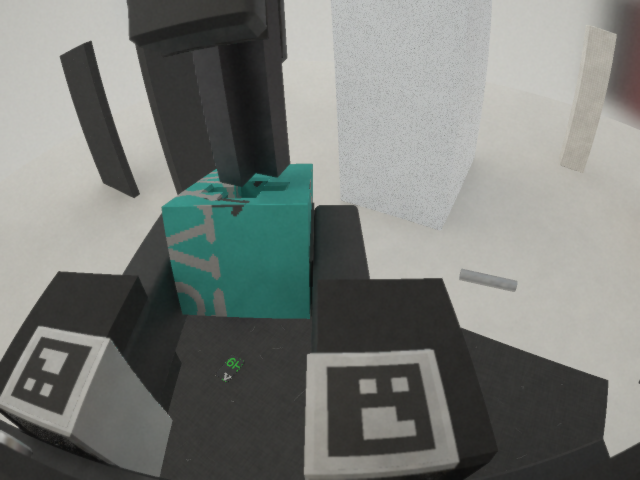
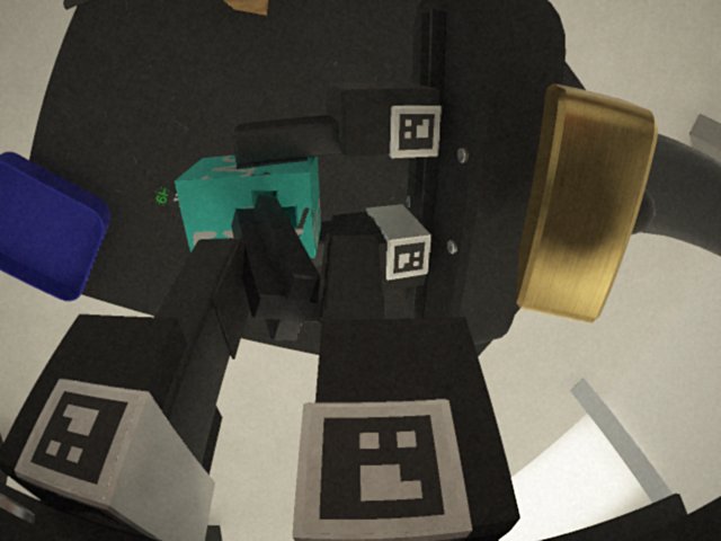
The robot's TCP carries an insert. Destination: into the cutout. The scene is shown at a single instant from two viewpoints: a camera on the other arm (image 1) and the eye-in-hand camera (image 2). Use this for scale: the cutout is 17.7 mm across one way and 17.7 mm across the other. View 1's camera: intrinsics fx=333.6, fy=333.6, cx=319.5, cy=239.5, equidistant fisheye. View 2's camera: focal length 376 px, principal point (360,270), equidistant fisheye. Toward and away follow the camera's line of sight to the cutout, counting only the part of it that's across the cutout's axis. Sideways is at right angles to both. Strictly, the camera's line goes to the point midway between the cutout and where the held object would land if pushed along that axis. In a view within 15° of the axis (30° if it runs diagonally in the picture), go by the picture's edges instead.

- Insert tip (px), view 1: (251,166)
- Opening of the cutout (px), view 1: (246,186)
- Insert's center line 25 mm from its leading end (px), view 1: (235,57)
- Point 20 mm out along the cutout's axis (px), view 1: (242,96)
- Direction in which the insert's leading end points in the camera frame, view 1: [0.03, 0.72, 0.70]
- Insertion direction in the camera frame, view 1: [0.00, 0.92, 0.39]
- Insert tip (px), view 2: (259,221)
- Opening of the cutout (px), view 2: (267,218)
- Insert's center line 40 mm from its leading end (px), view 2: (290,299)
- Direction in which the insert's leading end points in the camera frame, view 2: [-0.38, -0.52, 0.76]
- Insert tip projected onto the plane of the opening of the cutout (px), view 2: (262,214)
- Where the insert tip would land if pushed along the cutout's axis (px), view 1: (253,185)

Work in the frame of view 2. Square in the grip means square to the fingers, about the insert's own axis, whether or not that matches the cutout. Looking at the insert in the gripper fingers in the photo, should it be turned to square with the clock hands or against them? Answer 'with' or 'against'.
against

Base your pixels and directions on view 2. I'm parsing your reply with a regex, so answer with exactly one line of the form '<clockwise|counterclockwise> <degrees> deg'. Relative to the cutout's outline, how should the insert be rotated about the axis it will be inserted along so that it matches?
counterclockwise 23 deg

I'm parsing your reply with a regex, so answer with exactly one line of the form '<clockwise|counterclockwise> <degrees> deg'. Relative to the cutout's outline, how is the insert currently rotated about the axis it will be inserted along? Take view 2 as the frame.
clockwise 23 deg

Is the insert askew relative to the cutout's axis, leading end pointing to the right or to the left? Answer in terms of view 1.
Right

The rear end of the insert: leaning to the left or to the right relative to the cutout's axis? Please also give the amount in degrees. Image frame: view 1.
Left, 6°
